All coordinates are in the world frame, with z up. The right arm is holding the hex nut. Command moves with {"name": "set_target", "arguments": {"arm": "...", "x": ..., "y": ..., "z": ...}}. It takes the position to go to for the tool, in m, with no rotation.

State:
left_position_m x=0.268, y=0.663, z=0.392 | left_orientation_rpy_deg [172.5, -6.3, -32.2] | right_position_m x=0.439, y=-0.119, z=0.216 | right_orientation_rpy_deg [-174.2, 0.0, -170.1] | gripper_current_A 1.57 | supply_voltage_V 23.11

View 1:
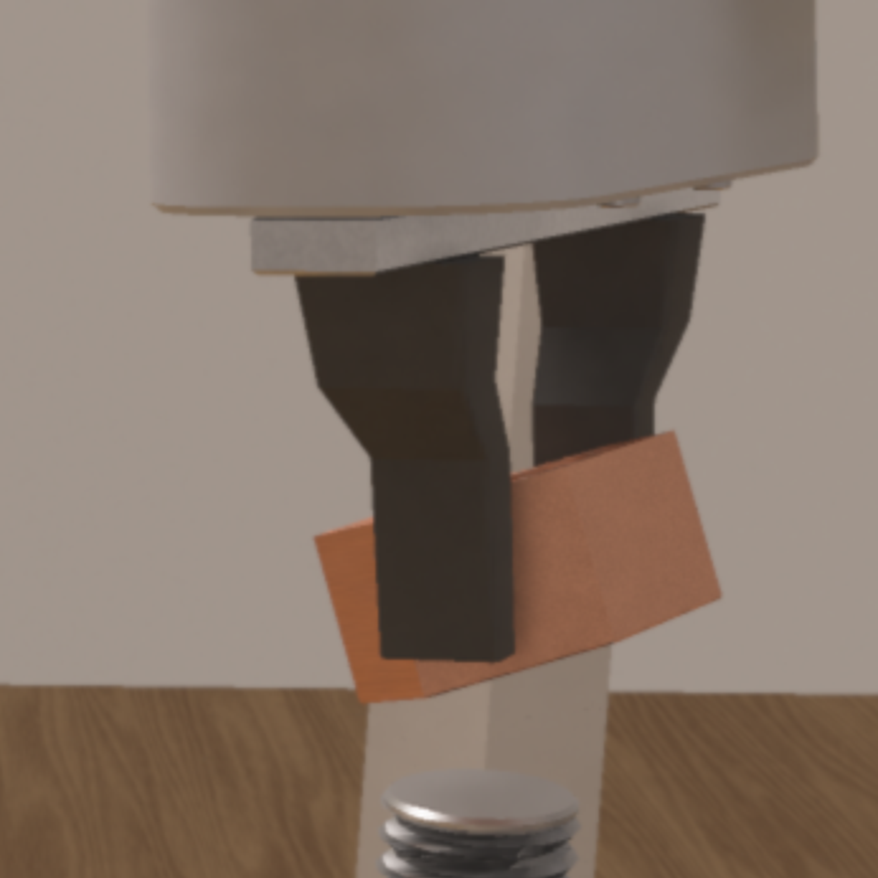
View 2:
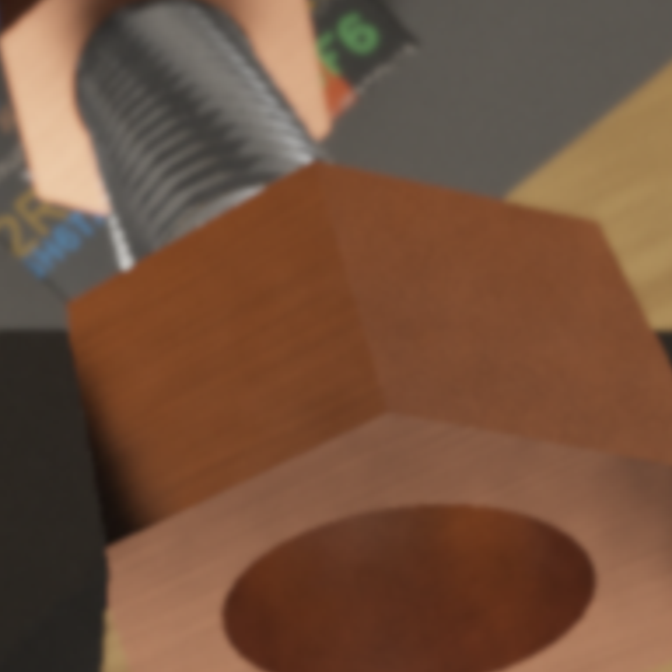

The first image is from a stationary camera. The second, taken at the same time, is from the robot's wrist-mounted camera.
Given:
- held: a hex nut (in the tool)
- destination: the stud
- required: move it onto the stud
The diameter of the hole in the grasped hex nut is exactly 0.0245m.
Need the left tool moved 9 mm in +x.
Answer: {"name": "set_target", "arguments": {"arm": "left", "x": 0.277, "y": 0.663, "z": 0.392}}
